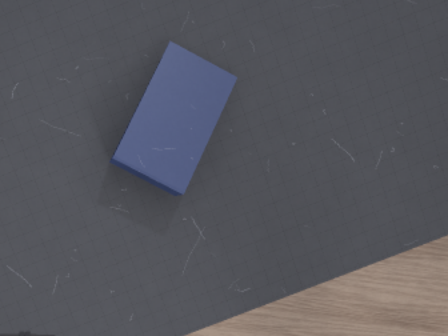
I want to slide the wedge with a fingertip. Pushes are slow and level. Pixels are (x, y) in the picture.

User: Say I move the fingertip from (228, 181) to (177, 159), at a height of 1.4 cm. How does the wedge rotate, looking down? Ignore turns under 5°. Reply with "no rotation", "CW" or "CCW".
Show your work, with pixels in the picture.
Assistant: In the picture, it goes mostly left.
The center of mass is at (166, 133).
The push's line passes below the center of mass.
Pushing left, below the center of mass, turns it clockwise.
Answer: CW
